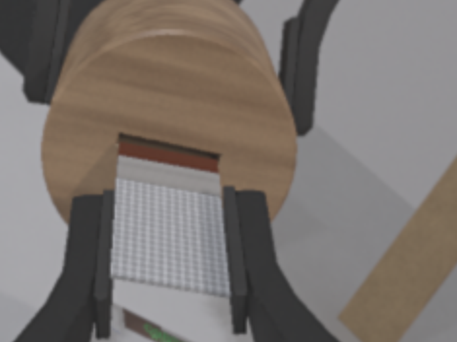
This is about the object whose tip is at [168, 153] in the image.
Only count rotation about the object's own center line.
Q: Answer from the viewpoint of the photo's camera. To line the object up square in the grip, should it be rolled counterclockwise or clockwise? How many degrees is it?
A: counterclockwise, 14°
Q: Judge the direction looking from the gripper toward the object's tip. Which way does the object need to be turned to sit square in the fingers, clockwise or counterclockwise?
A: counterclockwise
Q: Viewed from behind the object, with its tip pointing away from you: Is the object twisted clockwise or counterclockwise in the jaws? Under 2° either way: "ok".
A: clockwise
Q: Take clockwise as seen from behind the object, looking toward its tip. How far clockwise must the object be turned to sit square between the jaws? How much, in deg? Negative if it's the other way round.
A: -14
